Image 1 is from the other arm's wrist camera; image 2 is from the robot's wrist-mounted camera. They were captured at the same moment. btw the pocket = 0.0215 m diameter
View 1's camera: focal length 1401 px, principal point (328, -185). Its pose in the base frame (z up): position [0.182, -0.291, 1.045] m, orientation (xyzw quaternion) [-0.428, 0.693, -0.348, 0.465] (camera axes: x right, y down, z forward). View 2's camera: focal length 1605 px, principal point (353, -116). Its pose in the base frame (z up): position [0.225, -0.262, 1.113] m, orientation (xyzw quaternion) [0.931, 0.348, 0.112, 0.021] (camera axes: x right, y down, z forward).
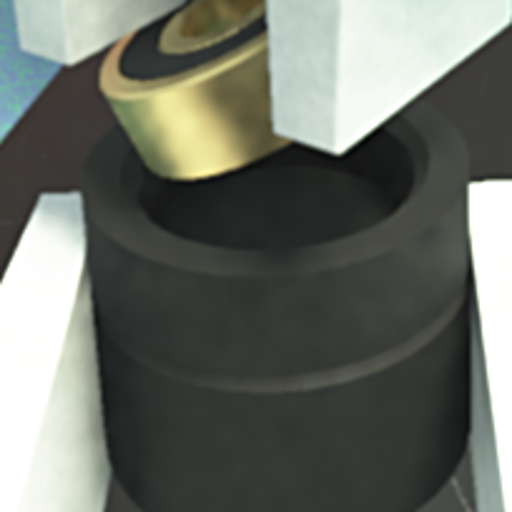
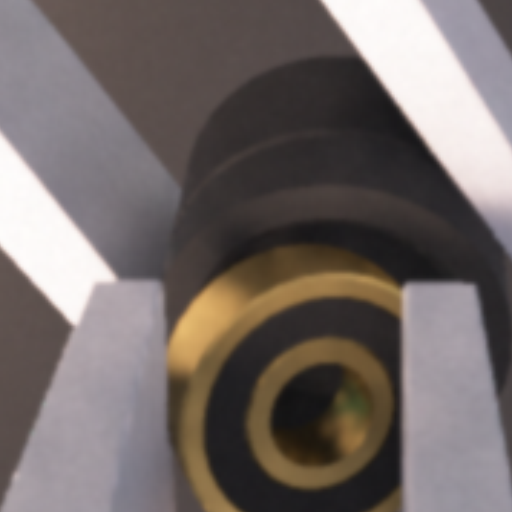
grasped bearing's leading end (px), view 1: (272, 83)
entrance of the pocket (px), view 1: (275, 160)
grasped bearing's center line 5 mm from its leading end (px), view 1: (239, 25)
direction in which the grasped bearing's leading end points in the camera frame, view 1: [0.46, 0.86, 0.23]
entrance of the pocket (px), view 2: (331, 342)
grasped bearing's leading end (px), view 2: (293, 378)
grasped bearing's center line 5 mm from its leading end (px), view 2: (314, 405)
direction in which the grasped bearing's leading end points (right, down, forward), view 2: [-0.33, -0.11, 0.94]
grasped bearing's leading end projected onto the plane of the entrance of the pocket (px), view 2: (300, 310)
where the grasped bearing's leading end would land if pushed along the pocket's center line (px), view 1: (277, 188)

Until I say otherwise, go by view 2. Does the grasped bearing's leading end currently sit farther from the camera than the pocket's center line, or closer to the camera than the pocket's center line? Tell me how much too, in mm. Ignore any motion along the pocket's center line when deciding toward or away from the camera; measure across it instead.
2.9 mm closer

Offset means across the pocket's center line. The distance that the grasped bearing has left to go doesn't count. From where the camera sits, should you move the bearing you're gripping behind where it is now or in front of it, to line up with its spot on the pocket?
Behind

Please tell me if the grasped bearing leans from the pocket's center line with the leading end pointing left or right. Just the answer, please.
left

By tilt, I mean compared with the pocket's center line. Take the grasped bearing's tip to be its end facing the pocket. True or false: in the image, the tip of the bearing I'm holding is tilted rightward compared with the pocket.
False

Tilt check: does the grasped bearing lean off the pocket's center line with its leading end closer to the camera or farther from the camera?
farther

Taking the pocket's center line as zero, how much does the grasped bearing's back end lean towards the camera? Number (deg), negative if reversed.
16
